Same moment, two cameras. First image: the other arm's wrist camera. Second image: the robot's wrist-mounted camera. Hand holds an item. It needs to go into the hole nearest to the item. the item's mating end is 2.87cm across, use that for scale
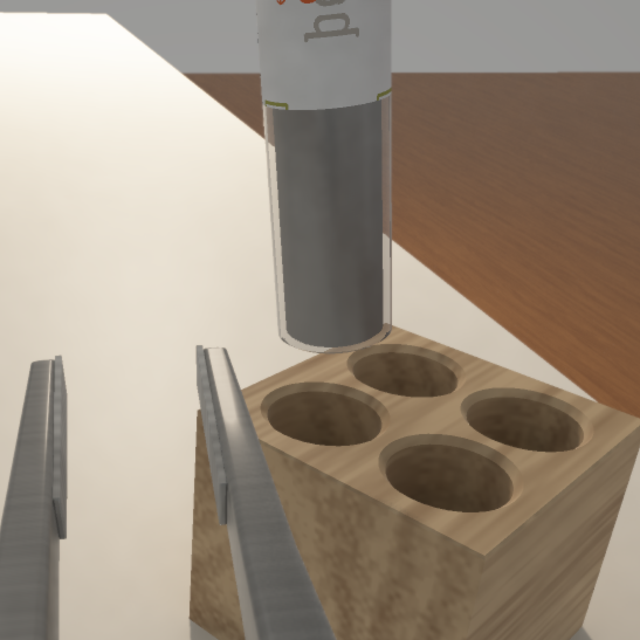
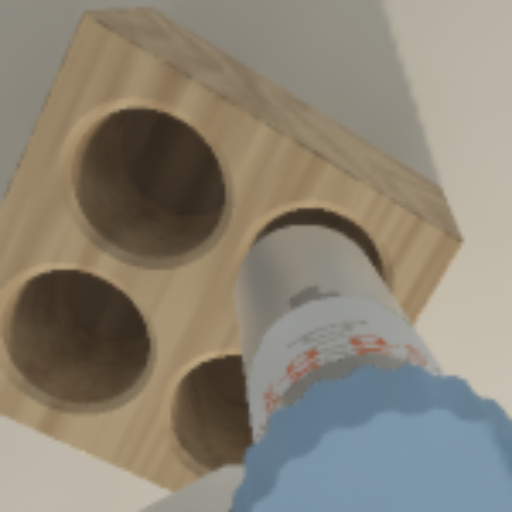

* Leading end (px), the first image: (334, 332)
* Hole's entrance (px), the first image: (325, 412)
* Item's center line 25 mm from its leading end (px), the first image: (331, 236)
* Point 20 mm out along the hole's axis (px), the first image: (333, 344)
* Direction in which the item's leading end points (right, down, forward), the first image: [0.10, 0.88, 0.47]
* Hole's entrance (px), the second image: (315, 280)
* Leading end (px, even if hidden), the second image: (308, 296)
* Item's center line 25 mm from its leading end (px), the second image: (321, 330)
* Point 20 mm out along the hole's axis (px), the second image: (311, 303)
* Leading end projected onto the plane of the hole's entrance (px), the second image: (313, 267)
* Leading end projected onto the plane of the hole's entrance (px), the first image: (324, 417)
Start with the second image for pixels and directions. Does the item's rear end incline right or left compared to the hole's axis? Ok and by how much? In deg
8 degrees right
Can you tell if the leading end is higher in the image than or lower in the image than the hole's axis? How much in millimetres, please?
3 mm higher
